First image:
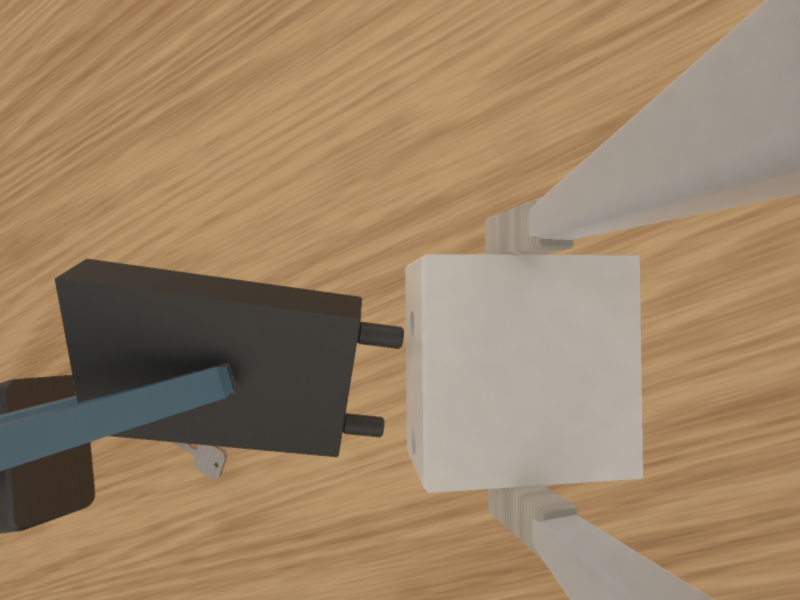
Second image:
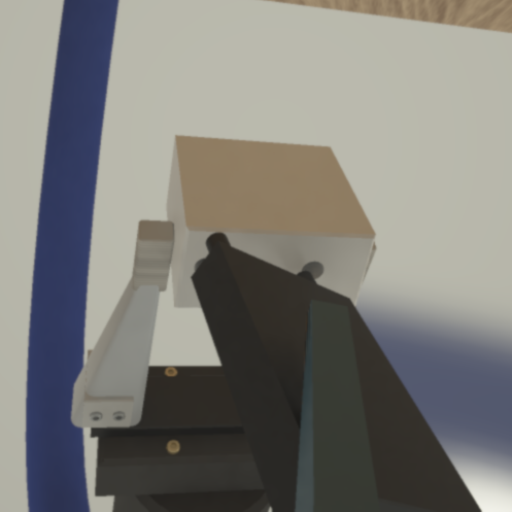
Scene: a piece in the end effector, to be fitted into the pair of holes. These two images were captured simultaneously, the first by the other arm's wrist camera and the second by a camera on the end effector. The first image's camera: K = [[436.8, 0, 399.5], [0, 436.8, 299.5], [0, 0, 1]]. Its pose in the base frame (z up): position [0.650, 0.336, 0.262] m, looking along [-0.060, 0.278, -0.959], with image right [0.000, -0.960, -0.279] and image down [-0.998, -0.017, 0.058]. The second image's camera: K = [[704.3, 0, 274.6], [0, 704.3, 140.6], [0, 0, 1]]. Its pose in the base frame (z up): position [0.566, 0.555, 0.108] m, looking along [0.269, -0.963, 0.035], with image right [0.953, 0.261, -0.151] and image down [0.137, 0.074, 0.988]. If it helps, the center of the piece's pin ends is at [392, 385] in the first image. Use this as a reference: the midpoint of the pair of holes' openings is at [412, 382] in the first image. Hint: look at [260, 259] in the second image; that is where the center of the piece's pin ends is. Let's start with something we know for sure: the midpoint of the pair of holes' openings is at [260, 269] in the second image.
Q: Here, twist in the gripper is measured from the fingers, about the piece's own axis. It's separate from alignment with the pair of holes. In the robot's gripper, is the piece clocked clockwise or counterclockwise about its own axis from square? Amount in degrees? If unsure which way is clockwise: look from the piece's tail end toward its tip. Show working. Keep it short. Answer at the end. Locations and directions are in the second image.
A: Across its tip, its midline runs from [254, 267] to [266, 251]
Square in the fingers, that would run from [259, 268] to [262, 251]
So it's rolled about 28° clockwise
Answer: Clockwise, 28°
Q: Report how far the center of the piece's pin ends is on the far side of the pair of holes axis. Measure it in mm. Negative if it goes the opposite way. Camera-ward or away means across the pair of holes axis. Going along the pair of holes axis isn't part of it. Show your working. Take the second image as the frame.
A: The second image: tip at [260, 259], pair of holes at [260, 269]
The first image: tip at [392, 385], pair of holes at [412, 382]
Let g be the gap along the axis, d the offset away from the second image's camera, and s the offset to the right in the second image
s ≈ 0.7 mm
In the second image it looks -2.4 mm out along the axis: 0.63 g + 0.77 d = -2.4
In the first image it looks 5.7 mm out along the axis: 0.99 g - 0.15 d + 0.03 s = 5.7
Solving: g = 4.7 mm, d = -6.9 mm
Answer: -6.9
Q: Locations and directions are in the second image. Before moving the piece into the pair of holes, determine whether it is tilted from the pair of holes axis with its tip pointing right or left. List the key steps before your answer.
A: Tip at [260, 259]
50 mm back along its center line: [330, 401]
If it were straight, that would be at [298, 404]
The difference has a component of 32.2 px right
At about 4.7 px/mm, that's 32.2 / 4.7 = 6.9 mm
Its tail end leans asin(6.9 / 50) = 8° that way, so its tip points left
Answer: Left
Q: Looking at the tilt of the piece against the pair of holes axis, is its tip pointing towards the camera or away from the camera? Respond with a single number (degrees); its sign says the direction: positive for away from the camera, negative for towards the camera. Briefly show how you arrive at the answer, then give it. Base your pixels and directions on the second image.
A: If it were straight, the piece would be seen about 39° from end-on
It's seen about 42° from end-on
Its tail end leans 42 - 39 = 3° away from the camera, so its tip points towards the camera
Answer: -3
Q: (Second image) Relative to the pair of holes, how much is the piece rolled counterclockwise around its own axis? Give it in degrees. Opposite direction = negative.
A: -28
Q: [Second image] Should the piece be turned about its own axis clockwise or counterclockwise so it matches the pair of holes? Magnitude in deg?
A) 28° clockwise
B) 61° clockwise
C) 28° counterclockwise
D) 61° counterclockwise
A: C
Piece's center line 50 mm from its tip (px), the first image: [205, 363]
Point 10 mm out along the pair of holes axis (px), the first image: [374, 383]
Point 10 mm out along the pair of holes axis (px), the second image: [266, 292]
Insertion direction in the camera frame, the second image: [-0.18, -0.47, 0.87]
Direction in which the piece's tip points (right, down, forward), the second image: [-0.32, -0.47, 0.82]
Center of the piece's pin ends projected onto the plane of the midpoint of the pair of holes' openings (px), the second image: [258, 249]
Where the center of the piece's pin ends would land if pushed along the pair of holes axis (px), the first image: [408, 384]
